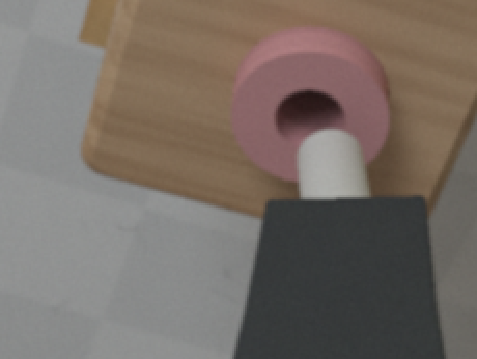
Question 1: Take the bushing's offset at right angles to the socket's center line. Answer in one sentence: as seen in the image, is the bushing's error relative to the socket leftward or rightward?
Its error is rightward.

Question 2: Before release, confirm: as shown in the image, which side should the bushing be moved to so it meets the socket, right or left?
Left

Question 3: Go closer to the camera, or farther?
Closer.

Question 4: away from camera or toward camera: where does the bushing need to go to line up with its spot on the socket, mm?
toward camera, 2 mm

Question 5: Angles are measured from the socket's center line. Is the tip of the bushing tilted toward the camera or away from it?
away

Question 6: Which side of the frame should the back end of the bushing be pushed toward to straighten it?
Left
